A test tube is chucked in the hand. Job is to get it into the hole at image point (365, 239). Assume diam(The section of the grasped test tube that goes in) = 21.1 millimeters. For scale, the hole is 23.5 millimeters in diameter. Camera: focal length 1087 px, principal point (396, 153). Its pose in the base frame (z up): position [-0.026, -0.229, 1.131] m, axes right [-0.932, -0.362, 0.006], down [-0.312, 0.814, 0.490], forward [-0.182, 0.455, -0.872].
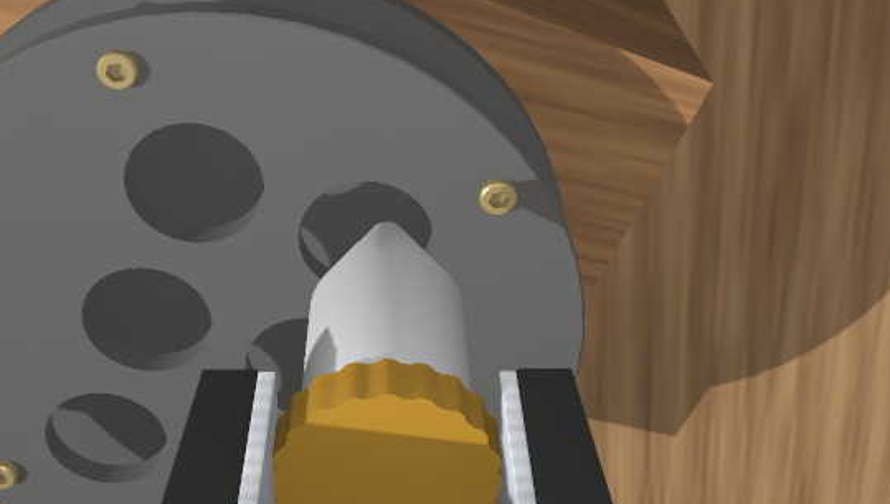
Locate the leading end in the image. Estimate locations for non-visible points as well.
(387, 236)

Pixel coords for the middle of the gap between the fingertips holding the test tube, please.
(387, 432)

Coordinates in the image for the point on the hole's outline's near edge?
(366, 181)

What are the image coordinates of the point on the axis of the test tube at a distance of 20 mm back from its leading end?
(386, 318)

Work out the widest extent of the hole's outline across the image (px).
135 px

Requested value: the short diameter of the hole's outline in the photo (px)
112 px

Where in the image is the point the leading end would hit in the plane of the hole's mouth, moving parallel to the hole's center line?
(387, 173)

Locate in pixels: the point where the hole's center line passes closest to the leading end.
(363, 306)

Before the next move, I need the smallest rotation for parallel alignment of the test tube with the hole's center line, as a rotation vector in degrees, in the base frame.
[0, 0, 0]

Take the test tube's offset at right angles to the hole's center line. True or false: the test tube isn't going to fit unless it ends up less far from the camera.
False

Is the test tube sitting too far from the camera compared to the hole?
No

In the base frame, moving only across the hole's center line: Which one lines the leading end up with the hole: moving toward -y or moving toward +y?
+y

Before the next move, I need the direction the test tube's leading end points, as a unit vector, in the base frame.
[0.00, 0.00, -1.00]

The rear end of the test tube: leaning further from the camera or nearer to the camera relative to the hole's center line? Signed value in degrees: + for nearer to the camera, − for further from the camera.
0

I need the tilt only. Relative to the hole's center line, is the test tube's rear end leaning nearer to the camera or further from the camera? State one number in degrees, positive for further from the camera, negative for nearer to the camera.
0
